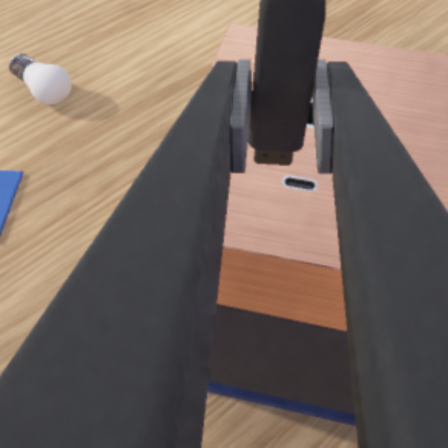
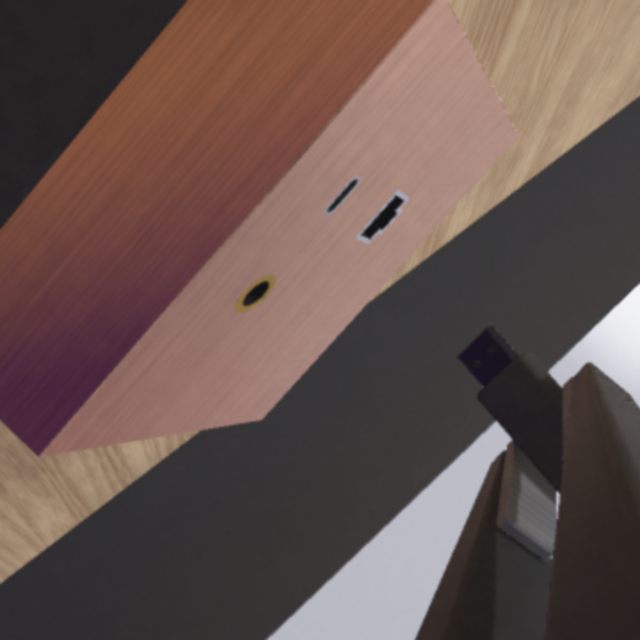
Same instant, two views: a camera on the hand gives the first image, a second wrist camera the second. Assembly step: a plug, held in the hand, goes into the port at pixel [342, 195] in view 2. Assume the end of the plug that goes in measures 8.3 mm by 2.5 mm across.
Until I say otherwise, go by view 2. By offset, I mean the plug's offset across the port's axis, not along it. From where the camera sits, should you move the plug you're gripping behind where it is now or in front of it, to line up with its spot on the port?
Behind
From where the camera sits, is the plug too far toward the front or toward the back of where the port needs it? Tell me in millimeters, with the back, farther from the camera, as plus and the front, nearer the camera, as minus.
-27.4 mm
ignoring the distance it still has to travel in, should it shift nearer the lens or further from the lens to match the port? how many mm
further from the lens, 27.4 mm
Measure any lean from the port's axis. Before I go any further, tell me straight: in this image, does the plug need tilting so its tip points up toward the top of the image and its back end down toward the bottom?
No
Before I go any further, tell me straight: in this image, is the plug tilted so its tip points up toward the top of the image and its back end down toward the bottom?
Yes
